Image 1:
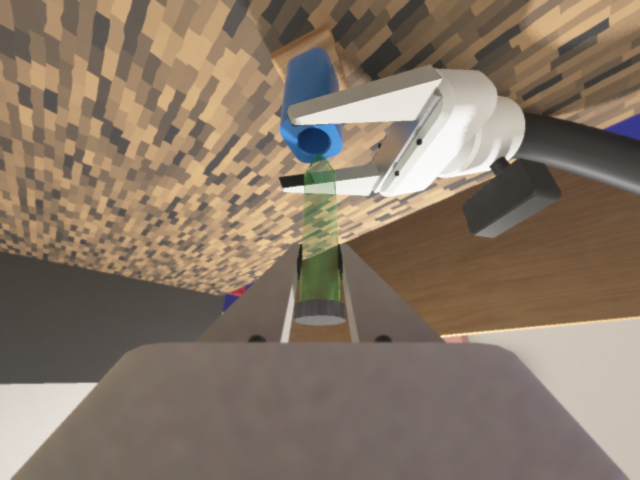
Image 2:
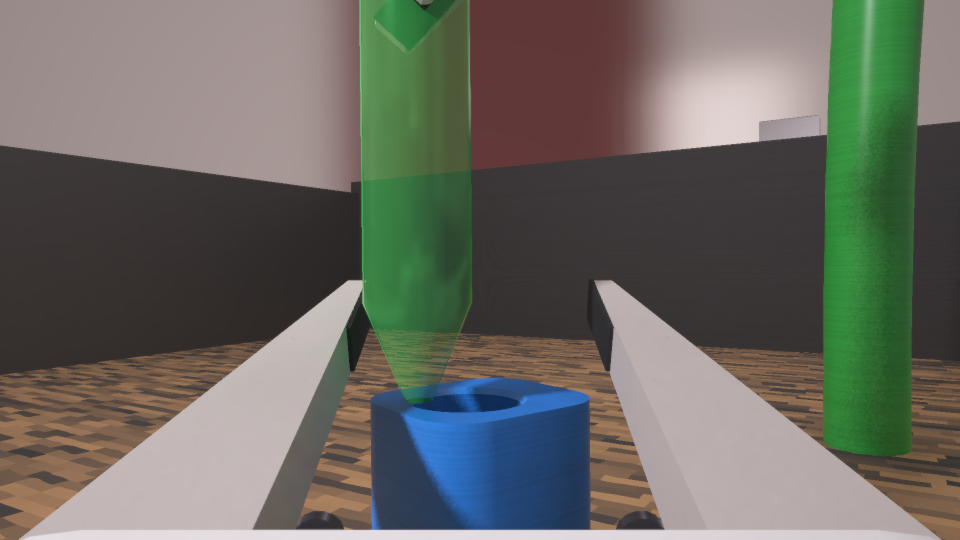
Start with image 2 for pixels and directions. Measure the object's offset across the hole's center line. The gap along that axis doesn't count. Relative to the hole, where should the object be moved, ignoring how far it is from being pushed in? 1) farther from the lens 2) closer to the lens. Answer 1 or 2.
1
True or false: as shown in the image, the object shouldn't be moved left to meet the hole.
True
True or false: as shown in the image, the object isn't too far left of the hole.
False
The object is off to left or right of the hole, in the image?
Left
